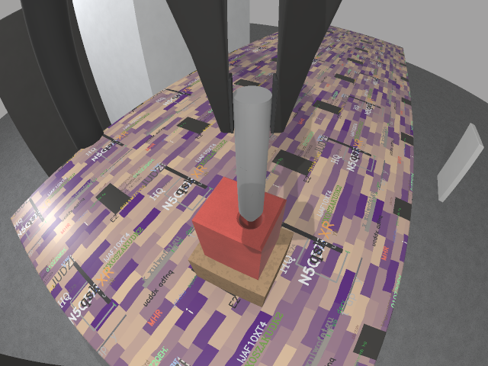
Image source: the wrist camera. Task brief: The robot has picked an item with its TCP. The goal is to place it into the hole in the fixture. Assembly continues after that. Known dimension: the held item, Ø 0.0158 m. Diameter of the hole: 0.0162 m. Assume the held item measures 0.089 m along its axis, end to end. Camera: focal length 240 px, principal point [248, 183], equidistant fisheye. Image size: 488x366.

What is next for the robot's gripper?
It's lined up and straight, so push it straight in.
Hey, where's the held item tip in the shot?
[250, 216]
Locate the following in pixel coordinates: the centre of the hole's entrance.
[250, 217]
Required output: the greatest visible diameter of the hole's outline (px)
24
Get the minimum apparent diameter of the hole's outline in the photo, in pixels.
20
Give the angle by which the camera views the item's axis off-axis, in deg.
32
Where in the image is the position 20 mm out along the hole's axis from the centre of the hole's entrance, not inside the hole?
[251, 199]
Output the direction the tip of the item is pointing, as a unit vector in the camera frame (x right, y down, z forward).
[0.00, 0.65, 0.76]
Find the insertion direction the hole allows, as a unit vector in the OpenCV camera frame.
[0.00, 0.65, 0.76]
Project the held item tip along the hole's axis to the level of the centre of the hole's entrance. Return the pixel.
[250, 217]
